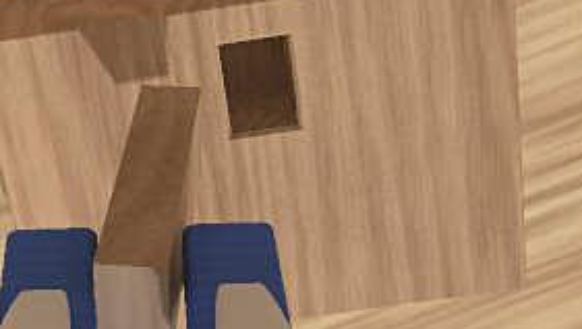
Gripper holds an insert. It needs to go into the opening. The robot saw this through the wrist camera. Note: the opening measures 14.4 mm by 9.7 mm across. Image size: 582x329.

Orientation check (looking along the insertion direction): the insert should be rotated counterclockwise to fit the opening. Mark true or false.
True

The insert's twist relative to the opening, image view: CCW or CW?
CW

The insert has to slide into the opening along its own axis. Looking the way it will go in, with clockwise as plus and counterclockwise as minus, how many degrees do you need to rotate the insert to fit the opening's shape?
-8°

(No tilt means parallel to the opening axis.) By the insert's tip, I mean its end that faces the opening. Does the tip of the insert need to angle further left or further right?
Further left

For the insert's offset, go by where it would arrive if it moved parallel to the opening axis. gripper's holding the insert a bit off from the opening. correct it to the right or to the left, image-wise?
to the right
